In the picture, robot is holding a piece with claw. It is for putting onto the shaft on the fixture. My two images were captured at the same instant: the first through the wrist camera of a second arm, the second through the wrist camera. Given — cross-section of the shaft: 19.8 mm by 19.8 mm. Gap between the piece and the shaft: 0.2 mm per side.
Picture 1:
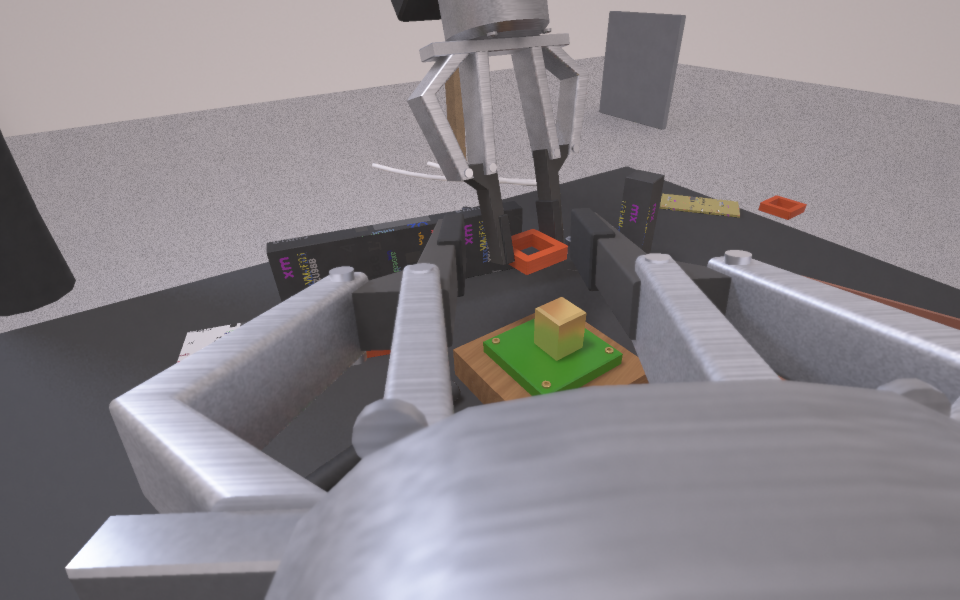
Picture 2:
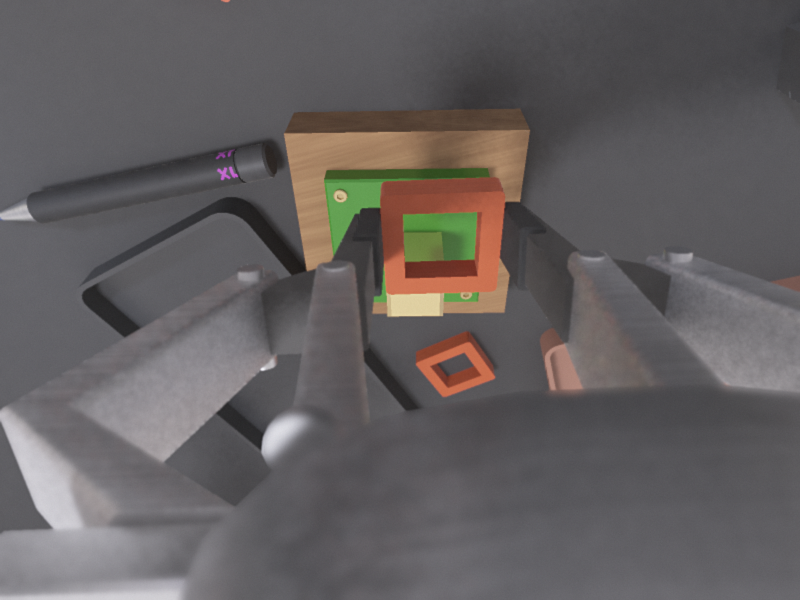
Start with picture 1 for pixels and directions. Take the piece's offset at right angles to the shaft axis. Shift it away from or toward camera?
Toward
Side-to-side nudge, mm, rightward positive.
19 mm
